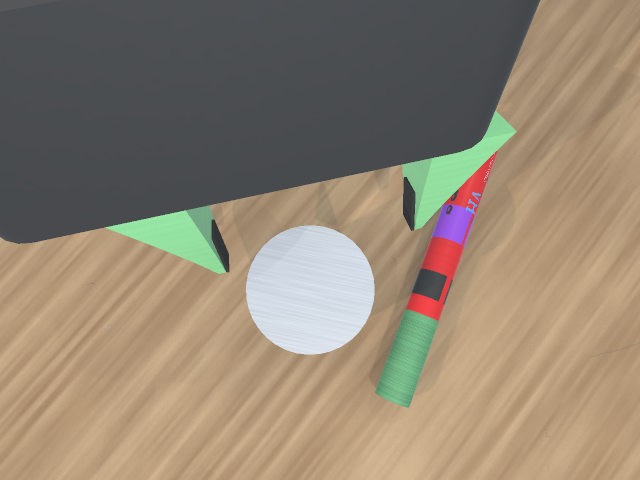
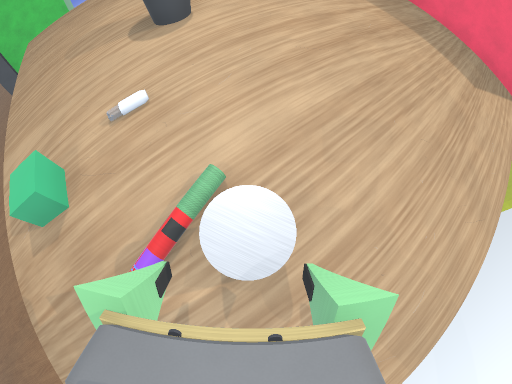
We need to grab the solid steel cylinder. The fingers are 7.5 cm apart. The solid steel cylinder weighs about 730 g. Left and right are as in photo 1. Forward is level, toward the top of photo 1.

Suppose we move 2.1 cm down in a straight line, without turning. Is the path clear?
Yes.
